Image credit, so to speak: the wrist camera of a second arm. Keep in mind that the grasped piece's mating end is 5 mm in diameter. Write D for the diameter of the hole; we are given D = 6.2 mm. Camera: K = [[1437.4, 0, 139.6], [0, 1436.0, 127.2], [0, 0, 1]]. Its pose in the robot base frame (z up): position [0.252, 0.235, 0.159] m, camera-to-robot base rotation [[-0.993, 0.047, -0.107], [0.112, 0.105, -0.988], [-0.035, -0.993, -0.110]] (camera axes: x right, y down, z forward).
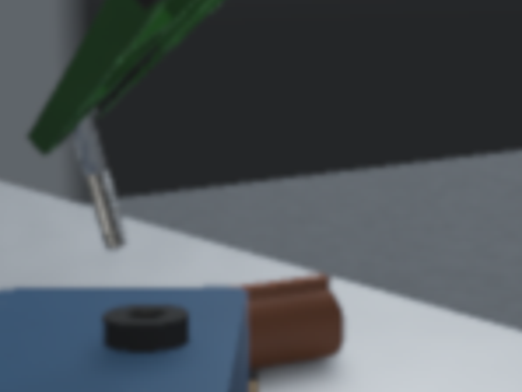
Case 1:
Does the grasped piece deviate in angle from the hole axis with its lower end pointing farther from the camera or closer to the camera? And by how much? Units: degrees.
15° farther
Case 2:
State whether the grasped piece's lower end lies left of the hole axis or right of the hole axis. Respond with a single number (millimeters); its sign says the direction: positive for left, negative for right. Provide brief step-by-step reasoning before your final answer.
Lower end at (116, 244), hole at (145, 313)
Gap along the axis ≈ 14.4 mm
Pushed straight in, it lands at (119, 313)
Its miss has a component of 26.6 px left
Scale that way ≈ 4.87 px/mm
Offset = 26.6 / 4.87 = 5.5 mm
Final answer: 5.5
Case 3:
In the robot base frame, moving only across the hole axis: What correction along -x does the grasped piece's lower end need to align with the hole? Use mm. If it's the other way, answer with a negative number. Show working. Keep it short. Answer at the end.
Move right ≈ 5.5 mm, along [-1.00, 0.10, 0.00]
Move farther from the camera ≈ -1.0 mm, along [-0.10, -1.00, 0.00]
x: 5.5 × -1.0 + -1.0 × -0.1 = -5.4 mm
Final answer: 5.4
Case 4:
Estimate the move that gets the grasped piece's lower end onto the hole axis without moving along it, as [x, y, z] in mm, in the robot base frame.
[-5.3, 1.5, 0.0]
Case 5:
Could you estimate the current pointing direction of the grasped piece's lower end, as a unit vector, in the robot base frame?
[-0.24, -0.24, -0.94]
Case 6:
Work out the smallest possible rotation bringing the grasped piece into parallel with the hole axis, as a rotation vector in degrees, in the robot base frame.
[14, -14, 0]
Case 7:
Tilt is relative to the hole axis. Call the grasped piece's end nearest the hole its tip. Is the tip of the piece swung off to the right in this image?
Yes.
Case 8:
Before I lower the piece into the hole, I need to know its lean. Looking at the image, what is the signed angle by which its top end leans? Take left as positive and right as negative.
13°
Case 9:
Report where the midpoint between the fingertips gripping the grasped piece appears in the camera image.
(66, 124)
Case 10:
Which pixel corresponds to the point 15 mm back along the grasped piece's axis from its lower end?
(97, 180)
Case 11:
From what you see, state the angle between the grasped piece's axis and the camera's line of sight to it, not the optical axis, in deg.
64
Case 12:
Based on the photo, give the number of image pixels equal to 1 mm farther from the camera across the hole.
1.2
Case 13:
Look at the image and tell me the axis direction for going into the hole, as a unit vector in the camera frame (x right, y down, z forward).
[0.03, 0.99, 0.11]
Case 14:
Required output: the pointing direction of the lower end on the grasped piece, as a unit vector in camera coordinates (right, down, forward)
[0.25, 0.90, 0.36]
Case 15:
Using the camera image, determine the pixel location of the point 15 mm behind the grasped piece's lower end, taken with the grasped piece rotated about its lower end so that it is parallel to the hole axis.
(113, 172)
